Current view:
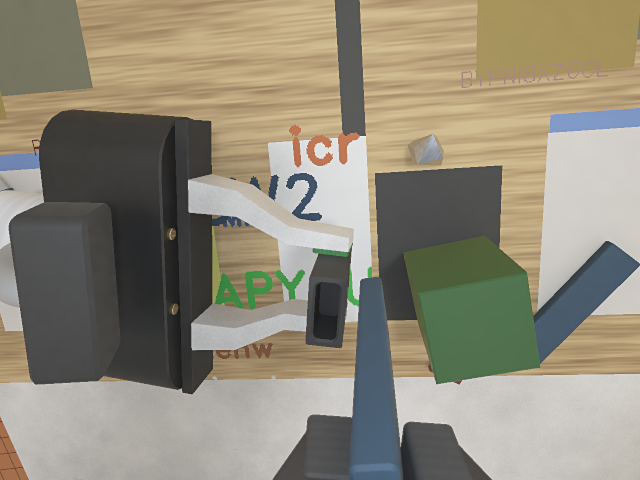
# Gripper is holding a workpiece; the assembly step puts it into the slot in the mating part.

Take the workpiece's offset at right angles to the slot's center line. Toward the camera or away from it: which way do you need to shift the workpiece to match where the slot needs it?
Away

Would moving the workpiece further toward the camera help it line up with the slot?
No

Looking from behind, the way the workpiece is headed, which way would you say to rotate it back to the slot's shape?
Clockwise.

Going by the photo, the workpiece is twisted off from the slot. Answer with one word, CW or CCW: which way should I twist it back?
CW

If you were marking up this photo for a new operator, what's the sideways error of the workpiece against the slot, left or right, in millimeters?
Right, 16.2 mm

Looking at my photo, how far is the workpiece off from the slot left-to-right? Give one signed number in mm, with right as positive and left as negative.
+16.2 mm

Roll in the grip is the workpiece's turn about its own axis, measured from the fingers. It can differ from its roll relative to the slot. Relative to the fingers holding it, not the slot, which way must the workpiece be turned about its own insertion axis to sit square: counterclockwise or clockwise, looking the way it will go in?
Clockwise

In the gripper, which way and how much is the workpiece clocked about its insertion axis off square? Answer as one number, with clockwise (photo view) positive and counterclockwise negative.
-13.0°

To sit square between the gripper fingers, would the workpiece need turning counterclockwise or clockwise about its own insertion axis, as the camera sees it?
Clockwise
